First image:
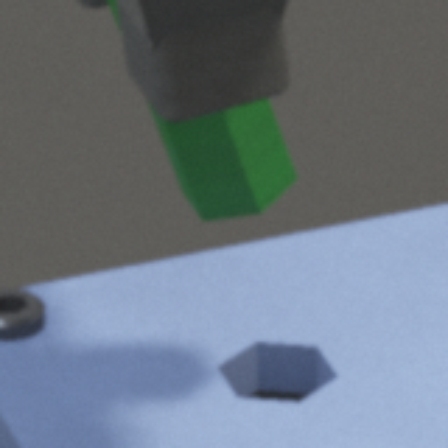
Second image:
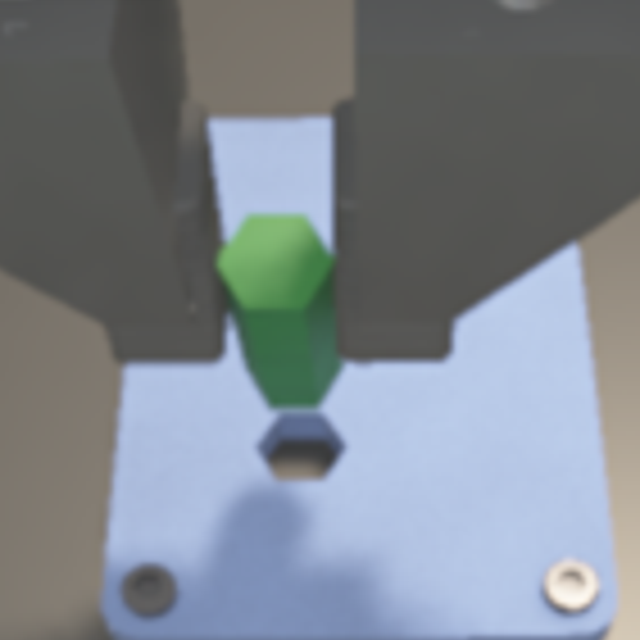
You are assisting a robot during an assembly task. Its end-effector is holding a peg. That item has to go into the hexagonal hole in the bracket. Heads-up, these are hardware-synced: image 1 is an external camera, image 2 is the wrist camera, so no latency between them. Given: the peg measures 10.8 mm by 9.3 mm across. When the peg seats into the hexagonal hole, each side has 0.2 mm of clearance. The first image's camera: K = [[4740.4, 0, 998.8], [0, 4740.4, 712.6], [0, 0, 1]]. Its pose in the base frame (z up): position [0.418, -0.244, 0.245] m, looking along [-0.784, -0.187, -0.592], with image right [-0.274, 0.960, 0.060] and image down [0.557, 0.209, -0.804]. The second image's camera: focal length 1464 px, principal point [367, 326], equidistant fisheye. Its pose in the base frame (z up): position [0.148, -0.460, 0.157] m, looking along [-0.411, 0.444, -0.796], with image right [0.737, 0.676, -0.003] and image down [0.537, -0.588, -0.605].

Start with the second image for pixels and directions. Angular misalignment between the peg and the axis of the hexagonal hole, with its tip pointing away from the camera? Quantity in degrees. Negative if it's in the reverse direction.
16
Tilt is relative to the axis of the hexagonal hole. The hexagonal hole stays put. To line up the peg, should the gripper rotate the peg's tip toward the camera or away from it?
Rotate the tip 16° toward the camera.
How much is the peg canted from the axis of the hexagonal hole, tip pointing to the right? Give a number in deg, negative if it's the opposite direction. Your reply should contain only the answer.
2
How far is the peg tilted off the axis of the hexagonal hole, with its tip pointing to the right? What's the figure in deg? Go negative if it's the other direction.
2
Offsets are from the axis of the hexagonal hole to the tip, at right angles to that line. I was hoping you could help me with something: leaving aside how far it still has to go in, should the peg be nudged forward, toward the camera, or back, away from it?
back
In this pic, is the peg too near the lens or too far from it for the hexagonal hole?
Too near
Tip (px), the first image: [240, 186]
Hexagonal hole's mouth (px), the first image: [277, 371]
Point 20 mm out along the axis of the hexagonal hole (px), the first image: [270, 182]
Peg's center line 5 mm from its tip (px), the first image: [223, 141]
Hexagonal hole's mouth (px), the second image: [301, 447]
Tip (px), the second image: [294, 369]
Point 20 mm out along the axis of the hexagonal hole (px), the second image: [293, 349]
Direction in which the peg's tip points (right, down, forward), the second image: [0.01, 0.36, 0.93]
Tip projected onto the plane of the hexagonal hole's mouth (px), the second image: [302, 467]
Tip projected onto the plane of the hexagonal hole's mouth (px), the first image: [248, 378]
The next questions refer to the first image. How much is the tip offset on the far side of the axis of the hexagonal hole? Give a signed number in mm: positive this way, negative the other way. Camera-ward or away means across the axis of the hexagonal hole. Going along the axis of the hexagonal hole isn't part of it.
-1.1
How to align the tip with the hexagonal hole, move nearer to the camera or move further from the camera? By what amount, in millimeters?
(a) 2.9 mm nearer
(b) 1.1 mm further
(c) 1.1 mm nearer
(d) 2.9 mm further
b
